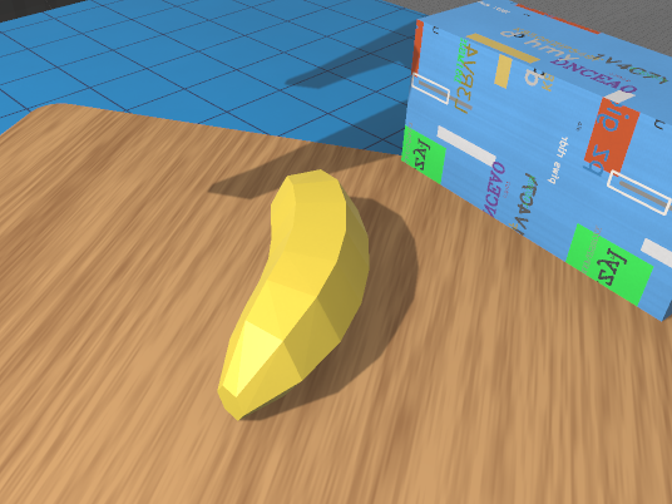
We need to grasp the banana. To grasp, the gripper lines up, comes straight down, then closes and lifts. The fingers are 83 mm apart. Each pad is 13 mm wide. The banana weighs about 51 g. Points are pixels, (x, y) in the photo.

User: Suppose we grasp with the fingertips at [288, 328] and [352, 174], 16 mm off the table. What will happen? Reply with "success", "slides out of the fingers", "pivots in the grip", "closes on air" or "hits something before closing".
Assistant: hits something before closing
